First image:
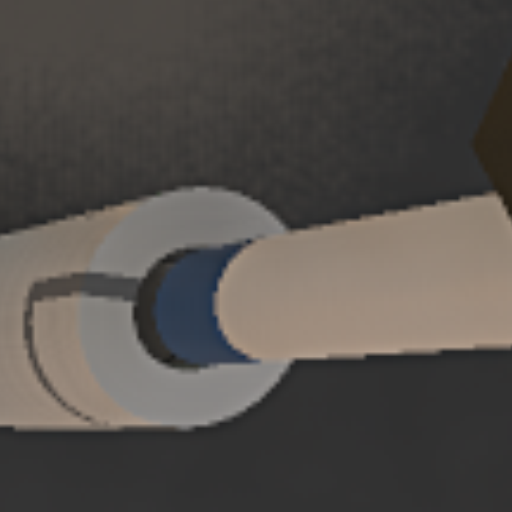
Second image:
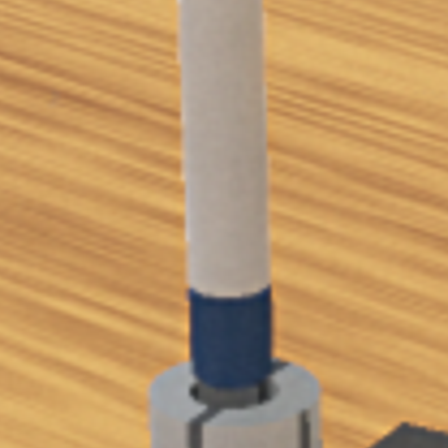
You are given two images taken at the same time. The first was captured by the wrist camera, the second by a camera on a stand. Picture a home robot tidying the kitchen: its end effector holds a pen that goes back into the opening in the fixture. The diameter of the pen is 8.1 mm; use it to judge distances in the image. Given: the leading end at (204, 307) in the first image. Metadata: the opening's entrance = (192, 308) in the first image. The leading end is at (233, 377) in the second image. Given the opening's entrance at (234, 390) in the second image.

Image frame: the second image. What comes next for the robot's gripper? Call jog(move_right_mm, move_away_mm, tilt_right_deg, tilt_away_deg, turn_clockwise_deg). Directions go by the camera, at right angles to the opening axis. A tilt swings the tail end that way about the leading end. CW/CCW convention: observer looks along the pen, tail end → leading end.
jog(0.1, 0.2, 0, 0, 0)
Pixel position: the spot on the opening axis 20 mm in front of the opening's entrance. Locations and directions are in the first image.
(338, 290)
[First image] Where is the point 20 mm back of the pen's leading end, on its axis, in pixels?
(353, 288)
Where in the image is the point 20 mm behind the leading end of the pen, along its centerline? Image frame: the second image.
(226, 188)
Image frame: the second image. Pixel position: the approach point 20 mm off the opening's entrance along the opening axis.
(228, 201)
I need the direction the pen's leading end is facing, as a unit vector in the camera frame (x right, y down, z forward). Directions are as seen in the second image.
[0.05, 0.93, 0.36]
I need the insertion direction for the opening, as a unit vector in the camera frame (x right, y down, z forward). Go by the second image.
[0.05, 0.93, 0.36]
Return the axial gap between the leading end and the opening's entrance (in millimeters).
1.5
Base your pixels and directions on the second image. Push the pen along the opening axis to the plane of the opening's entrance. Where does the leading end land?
(233, 390)
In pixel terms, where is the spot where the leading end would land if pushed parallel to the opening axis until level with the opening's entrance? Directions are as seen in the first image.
(195, 308)
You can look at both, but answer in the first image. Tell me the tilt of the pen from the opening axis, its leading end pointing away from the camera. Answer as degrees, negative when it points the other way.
0.0
